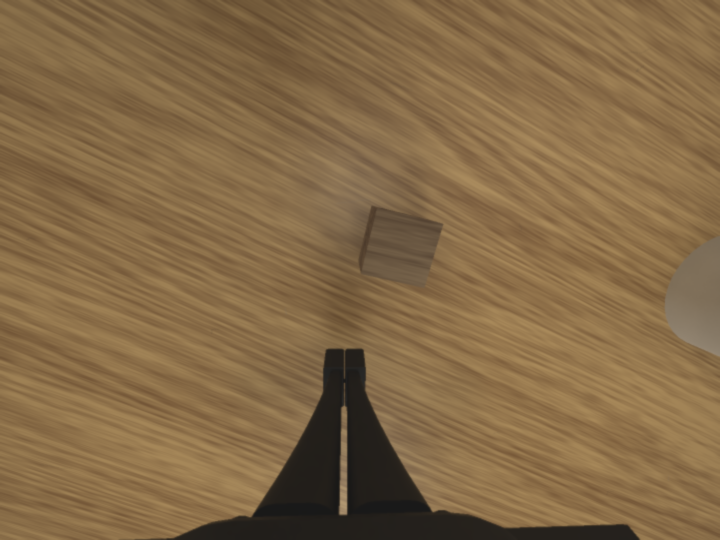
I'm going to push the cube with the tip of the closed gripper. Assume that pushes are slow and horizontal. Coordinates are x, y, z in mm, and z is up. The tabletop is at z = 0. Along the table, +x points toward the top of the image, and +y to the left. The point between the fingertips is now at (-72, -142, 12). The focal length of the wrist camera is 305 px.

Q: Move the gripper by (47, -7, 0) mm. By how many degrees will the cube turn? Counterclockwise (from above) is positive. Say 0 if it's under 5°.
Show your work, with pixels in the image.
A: The push goes from (344, 366) to (360, 259).
In the image, it goes mostly up.
The center of mass is at (396, 244).
The push's line passes left of the center of mass.
Pushing up, left of the center of mass, turns it clockwise.
Answer: -30
